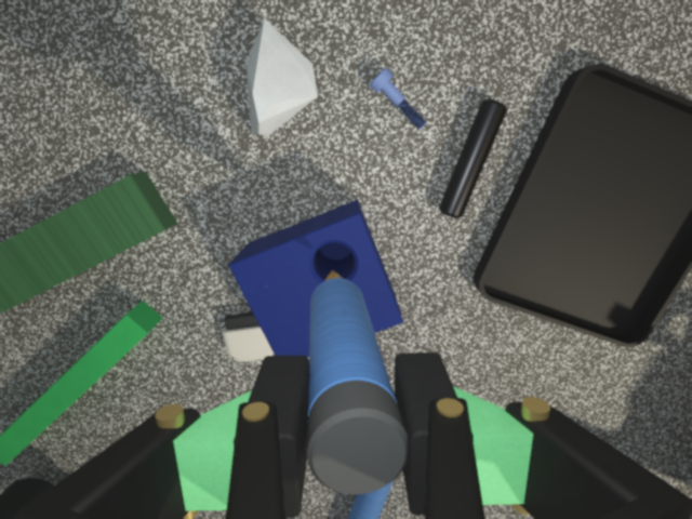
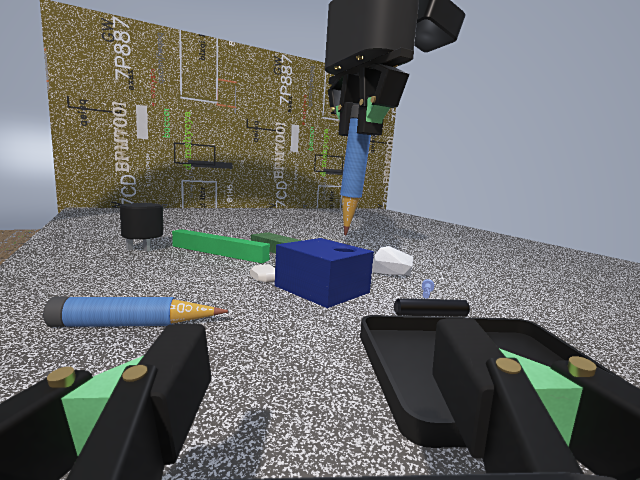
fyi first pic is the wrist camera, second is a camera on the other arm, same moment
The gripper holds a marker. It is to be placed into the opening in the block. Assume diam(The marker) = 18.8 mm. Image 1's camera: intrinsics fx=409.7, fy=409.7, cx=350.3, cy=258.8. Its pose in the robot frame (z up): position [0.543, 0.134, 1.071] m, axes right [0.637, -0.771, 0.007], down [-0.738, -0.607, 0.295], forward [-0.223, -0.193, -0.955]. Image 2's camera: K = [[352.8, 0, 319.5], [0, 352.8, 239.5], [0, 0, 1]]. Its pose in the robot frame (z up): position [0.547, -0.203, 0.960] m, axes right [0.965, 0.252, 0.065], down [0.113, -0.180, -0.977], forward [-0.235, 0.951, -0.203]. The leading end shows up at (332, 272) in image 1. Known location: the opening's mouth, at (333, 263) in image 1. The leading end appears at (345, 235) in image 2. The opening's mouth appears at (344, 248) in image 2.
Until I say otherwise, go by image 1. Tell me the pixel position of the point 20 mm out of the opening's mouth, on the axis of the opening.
(332, 278)
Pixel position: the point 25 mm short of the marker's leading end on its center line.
(335, 292)
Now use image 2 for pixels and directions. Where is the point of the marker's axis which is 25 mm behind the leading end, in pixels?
(349, 207)
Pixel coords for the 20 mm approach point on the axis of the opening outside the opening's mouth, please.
(346, 227)
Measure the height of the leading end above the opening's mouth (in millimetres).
12
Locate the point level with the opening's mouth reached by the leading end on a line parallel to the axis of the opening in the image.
(344, 248)
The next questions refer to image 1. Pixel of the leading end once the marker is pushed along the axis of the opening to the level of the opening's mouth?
(333, 263)
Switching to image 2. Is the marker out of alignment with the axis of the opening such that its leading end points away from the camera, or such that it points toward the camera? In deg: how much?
3 degrees away
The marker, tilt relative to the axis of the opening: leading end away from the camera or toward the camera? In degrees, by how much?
3 degrees away
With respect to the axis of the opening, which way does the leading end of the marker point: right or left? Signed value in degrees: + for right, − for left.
-3
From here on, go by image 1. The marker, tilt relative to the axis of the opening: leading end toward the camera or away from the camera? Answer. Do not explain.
Away
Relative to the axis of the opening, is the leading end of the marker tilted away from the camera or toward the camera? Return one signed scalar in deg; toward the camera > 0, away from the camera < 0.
-2
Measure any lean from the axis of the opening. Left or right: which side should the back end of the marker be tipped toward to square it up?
Left
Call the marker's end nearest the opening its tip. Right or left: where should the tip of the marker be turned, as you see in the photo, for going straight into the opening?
right
